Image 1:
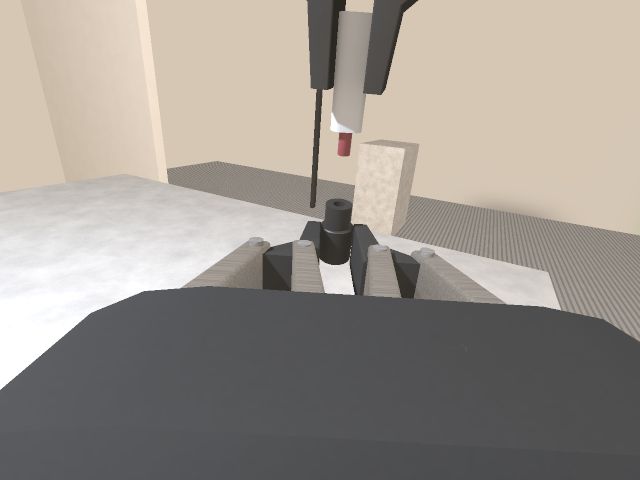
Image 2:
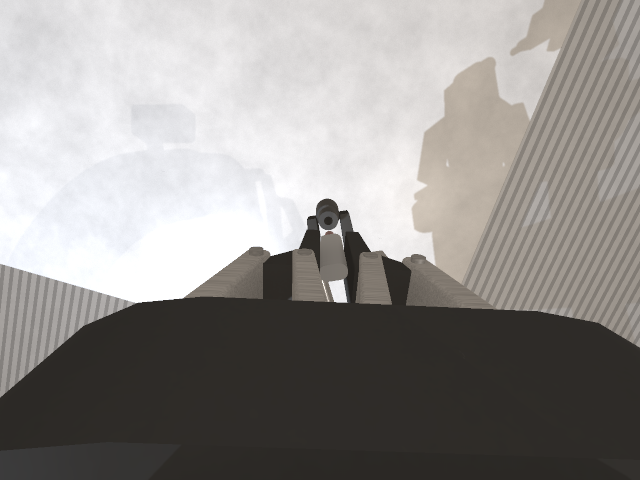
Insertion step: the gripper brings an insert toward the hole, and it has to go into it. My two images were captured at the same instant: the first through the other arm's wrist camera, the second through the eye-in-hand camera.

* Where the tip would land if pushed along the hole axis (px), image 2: (328, 223)
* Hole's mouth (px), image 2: (328, 220)
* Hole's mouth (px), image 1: (339, 203)
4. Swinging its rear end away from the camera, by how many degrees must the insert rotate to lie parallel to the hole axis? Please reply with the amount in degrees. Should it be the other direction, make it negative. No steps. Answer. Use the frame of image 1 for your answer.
0.0
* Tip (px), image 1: (343, 154)
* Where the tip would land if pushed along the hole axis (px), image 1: (338, 205)
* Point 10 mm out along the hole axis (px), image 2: (328, 226)
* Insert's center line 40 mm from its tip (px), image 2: (333, 270)
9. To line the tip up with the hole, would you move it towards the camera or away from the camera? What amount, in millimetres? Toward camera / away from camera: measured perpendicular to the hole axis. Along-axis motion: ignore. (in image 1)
Away, 1.3 mm
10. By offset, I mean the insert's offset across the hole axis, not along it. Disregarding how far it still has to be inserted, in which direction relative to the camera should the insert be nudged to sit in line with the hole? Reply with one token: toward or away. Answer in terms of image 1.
away
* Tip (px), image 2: (329, 235)
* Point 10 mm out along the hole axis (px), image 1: (341, 179)
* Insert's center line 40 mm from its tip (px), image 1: (356, 20)
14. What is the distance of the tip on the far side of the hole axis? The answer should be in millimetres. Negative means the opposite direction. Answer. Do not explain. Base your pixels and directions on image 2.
1.3
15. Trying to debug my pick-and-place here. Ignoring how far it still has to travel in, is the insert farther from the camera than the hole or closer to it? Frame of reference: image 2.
Farther
